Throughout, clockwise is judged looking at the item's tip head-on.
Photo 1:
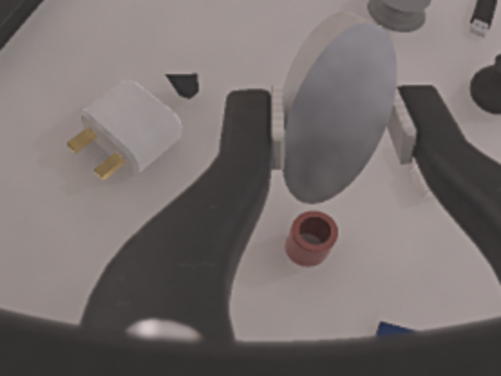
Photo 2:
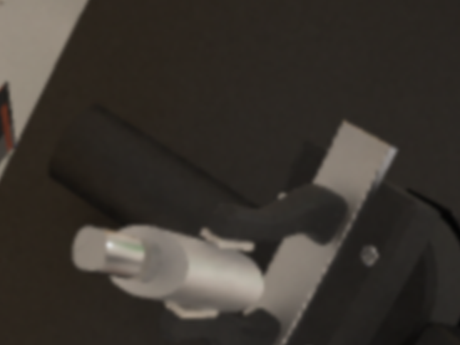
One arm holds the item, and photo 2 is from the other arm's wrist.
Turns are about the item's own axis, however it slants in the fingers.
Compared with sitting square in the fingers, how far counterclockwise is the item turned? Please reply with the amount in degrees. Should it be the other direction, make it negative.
20
